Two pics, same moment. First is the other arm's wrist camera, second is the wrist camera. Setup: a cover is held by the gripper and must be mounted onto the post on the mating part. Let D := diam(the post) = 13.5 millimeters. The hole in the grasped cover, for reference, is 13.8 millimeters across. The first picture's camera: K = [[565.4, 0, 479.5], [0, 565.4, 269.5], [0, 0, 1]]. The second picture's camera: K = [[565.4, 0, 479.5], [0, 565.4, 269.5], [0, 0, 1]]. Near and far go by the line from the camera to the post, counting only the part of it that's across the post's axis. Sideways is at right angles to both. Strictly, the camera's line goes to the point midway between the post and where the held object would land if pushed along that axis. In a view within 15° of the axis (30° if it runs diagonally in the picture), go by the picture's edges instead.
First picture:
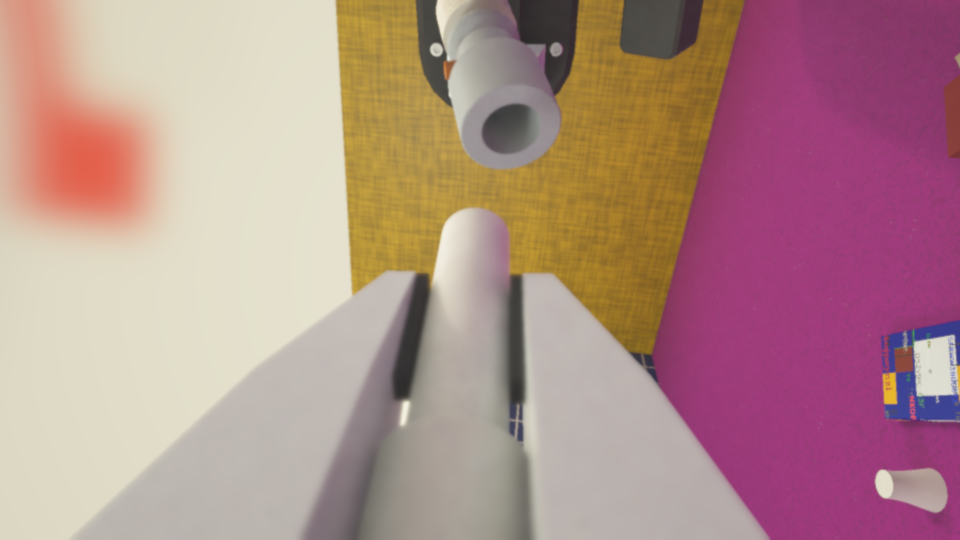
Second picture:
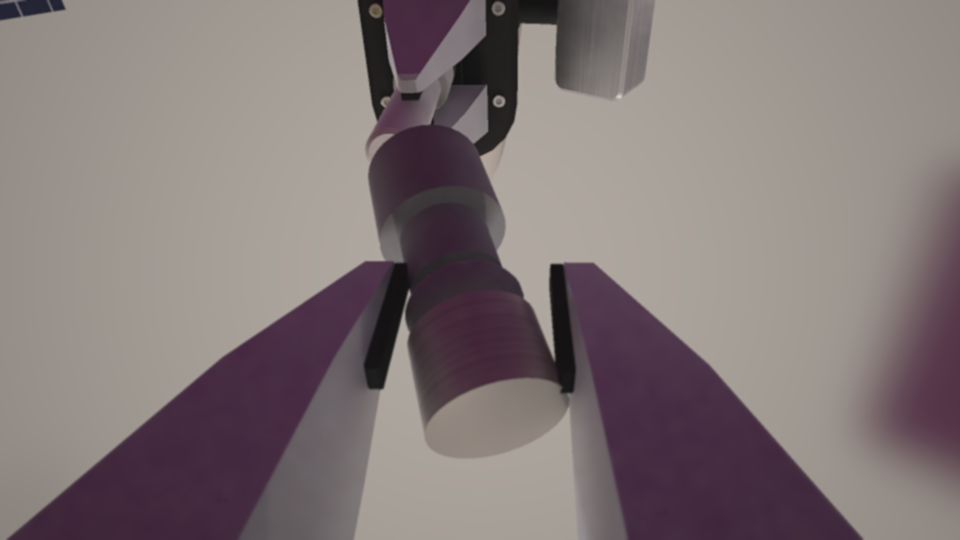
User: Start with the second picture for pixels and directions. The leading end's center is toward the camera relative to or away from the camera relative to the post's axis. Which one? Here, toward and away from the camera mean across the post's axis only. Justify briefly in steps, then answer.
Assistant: The second picture: leading end at [425, 173], post at [390, 155]
The first picture: leading end at [511, 129], post at [476, 234]
Let g be the gap along the axis, d the offset away from the second picture's camera, and s the offset to the right in the second picture
s ≈ 8.6 mm
In the second picture it looks 0.5 mm out along the axis: 0.44 g + 0.89 d - 0.06 s = 0.5
In the first picture it looks 24.4 mm out along the axis: 0.51 g - 0.43 d + 0.75 s = 24.4
Solving: g = 25.5 mm, d = -11.5 mm
=> toward

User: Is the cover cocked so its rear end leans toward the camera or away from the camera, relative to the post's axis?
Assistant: away

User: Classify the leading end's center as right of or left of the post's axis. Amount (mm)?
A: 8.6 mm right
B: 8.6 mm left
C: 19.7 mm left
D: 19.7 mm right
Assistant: A

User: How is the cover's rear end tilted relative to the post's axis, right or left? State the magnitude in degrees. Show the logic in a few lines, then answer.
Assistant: Leading end at [425, 173]
50 mm back along its center line: [485, 376]
If it were straight, that would be at [376, 337]
The difference has a component of 120.2 px right
At about 7.04 px/mm, that's 120.2 / 7.04 = 17.1 mm
Its rear end leans asin(17.1 / 50) = 20° that way, so its leading end points left
=> right, 20°

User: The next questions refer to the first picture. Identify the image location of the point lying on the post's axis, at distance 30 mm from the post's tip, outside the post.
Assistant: [482, 172]

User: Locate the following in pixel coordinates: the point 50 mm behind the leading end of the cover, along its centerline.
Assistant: [475, 22]

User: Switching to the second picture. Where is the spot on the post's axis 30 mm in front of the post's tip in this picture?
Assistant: [364, 214]

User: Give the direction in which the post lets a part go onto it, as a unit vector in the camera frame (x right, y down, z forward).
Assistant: [0.05, -0.58, 0.82]

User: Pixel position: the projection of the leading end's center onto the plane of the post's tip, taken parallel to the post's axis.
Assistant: [439, 127]

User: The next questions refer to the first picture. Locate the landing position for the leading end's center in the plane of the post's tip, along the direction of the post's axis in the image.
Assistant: [511, 177]
